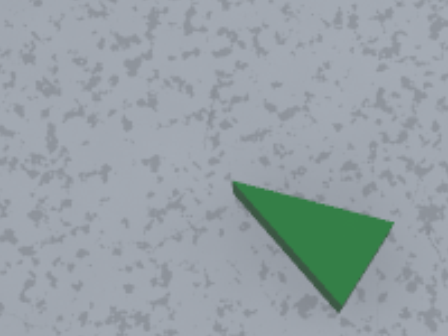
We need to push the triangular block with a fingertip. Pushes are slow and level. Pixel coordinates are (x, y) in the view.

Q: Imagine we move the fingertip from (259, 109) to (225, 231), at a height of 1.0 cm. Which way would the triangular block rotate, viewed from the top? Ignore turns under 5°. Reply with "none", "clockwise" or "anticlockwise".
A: anticlockwise
